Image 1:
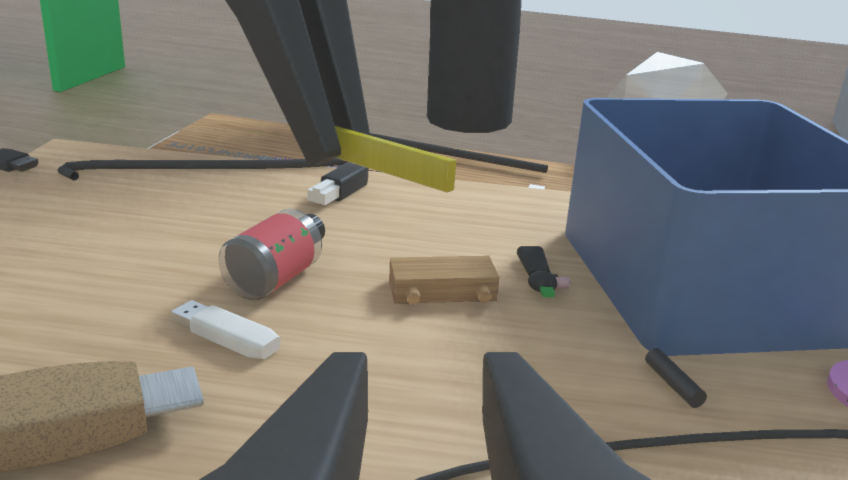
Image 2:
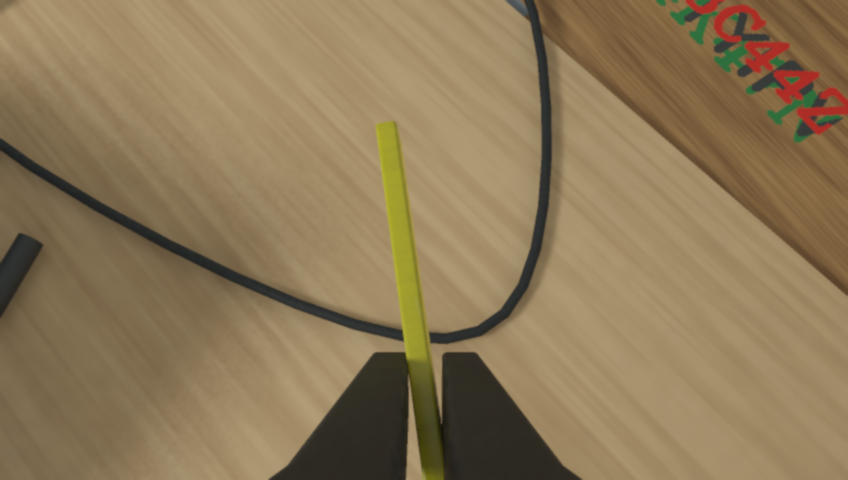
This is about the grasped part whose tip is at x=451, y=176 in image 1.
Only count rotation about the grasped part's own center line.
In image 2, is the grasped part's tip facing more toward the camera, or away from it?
away
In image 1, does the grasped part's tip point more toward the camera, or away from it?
toward
